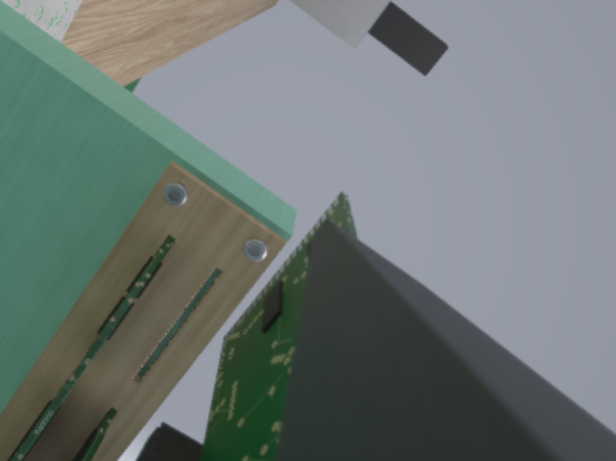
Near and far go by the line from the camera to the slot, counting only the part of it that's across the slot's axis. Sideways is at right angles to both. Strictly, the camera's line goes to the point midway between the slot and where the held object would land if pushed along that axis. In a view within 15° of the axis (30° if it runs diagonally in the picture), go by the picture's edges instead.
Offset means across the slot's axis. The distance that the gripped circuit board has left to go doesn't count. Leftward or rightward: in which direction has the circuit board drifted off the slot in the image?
Rightward

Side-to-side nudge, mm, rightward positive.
-19 mm

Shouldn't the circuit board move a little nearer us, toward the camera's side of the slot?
No

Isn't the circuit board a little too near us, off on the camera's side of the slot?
Yes

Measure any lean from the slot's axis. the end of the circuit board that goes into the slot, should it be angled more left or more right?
right

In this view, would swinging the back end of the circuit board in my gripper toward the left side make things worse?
No

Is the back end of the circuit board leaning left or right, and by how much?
Right, 4°
